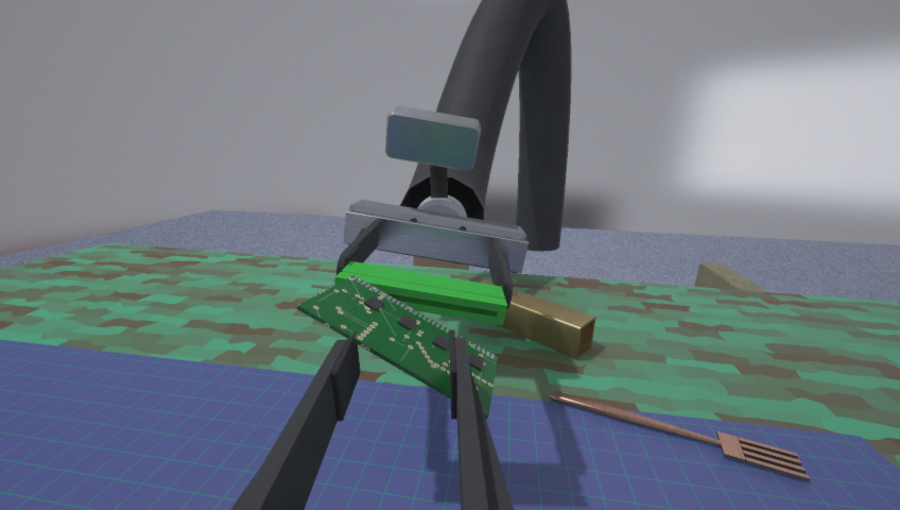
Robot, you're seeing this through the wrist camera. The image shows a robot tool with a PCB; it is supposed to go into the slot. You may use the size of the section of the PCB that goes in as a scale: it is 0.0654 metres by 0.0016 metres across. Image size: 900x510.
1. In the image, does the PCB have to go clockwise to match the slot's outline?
No.

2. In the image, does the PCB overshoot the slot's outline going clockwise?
Yes.

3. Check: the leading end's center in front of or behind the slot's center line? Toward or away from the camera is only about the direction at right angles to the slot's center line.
behind

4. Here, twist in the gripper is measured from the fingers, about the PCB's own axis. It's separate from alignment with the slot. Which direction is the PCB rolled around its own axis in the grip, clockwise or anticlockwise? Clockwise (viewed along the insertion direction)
clockwise

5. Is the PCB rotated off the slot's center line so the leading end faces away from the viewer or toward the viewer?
away

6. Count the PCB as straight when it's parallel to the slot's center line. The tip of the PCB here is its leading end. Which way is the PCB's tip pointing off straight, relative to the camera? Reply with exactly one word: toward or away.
away

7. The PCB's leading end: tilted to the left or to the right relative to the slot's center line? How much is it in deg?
11 degrees right

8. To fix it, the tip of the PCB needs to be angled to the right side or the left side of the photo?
It needs to be angled to the left side.

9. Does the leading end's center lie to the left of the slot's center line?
no

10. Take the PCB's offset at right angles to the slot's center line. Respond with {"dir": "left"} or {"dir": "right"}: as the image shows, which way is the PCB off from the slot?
{"dir": "right"}

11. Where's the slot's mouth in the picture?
(420, 301)

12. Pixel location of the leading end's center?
(423, 316)

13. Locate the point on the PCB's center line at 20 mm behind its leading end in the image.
(408, 336)

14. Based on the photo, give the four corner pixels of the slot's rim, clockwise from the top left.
(343, 286), (497, 311), (495, 316), (343, 291)

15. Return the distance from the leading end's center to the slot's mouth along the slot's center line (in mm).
10.0

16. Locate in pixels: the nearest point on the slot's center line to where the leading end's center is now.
(417, 311)

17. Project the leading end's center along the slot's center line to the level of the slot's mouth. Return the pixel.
(425, 306)

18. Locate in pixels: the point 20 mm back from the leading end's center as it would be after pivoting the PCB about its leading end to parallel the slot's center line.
(418, 342)
